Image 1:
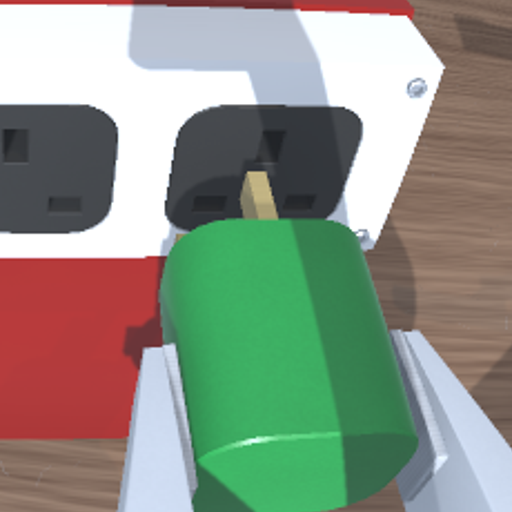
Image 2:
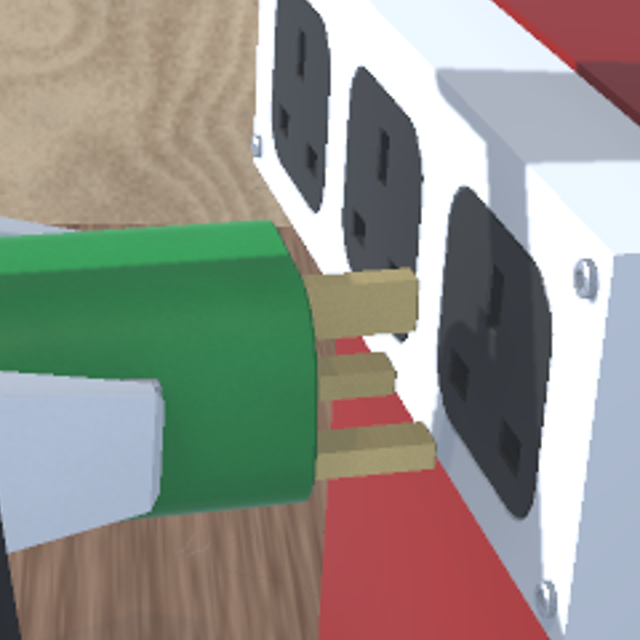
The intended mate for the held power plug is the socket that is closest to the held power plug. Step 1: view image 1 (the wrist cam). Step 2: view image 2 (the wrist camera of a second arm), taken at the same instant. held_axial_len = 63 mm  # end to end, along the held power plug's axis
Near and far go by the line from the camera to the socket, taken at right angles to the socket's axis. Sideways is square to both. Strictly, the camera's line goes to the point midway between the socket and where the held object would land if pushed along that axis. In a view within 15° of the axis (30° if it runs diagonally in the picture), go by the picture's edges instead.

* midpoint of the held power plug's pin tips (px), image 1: (245, 208)
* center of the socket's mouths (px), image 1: (263, 173)
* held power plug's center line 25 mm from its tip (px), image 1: (265, 302)
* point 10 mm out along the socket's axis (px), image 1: (274, 204)
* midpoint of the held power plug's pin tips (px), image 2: (413, 348)
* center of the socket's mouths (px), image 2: (489, 349)
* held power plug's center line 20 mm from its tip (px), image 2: (274, 359)
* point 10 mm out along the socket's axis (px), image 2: (420, 354)
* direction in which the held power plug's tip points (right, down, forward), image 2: [0.97, -0.08, 0.23]
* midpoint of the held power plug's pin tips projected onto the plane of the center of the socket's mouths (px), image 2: (473, 343)
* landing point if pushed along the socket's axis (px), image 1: (236, 180)

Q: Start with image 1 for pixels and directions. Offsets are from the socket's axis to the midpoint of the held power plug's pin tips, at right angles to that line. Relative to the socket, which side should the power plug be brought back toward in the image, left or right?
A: Right

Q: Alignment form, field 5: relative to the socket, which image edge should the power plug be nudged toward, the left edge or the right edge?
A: Right edge

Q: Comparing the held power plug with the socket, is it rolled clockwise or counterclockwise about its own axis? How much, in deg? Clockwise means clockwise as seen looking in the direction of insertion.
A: 0°

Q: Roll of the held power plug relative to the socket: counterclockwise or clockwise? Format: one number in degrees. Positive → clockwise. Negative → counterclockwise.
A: 0

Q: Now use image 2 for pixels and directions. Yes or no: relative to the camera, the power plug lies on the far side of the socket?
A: Yes
